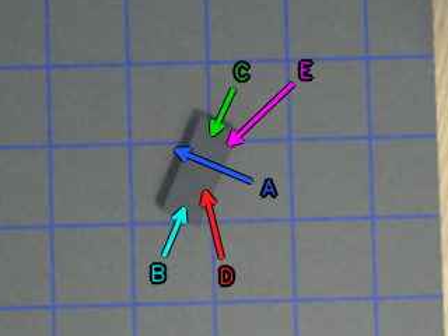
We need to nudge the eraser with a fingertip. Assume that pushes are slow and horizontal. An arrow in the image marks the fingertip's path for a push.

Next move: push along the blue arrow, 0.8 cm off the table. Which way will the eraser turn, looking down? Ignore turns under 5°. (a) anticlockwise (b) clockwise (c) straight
a
